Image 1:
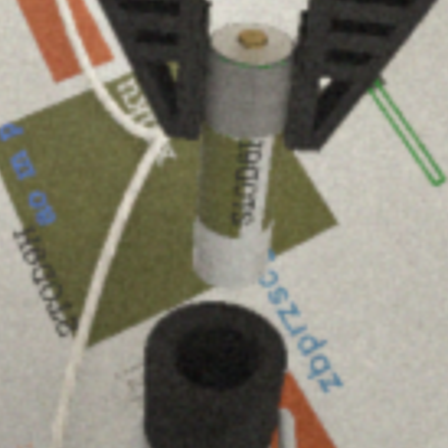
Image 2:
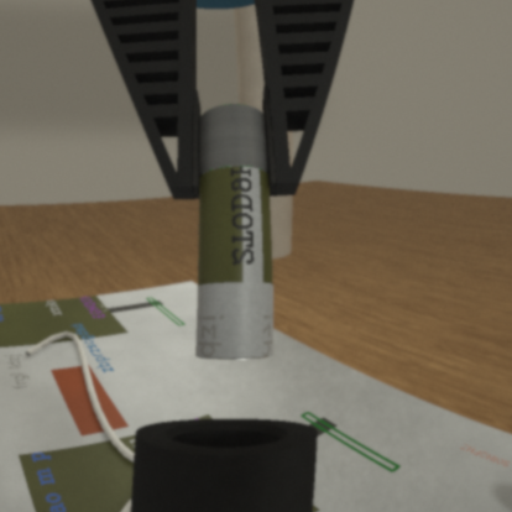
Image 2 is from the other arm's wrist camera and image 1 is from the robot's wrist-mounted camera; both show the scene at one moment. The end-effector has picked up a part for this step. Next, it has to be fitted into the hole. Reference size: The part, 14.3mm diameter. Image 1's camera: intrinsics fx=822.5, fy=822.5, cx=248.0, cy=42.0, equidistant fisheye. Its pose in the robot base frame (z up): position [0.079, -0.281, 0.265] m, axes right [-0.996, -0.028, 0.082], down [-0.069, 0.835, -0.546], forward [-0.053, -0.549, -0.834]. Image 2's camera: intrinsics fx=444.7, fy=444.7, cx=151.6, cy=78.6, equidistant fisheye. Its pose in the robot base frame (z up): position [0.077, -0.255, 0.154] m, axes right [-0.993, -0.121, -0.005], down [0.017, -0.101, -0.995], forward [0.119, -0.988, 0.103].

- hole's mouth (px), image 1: (216, 352)
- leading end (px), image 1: (229, 264)
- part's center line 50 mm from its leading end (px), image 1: (252, 42)
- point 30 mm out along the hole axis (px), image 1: (227, 243)
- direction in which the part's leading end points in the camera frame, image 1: [-0.09, 0.86, 0.50]
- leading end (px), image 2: (234, 357)
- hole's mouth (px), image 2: (226, 433)
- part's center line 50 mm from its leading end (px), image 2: (231, 118)
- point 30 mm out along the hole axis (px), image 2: (230, 255)
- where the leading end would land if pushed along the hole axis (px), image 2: (232, 419)
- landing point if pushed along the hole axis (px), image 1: (225, 305)
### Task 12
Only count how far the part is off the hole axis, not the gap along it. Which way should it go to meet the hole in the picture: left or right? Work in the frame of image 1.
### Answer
Left
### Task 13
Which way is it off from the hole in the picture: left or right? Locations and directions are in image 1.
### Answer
Right
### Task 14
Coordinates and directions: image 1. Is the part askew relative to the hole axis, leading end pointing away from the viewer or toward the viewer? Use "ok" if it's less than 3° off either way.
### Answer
ok
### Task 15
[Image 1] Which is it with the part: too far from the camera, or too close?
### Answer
Too far from the camera, 12.8 mm.
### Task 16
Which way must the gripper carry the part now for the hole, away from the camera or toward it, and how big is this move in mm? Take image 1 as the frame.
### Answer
Toward the camera, 12.8 mm.
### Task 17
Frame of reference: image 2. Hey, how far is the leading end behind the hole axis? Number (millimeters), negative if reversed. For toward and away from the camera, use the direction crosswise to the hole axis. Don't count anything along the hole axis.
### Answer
12.8
